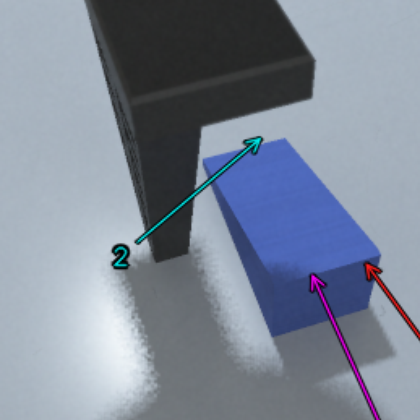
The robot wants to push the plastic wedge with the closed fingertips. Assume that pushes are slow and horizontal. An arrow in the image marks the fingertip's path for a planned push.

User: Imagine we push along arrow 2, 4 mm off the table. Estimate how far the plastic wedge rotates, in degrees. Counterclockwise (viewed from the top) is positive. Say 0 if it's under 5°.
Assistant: -29
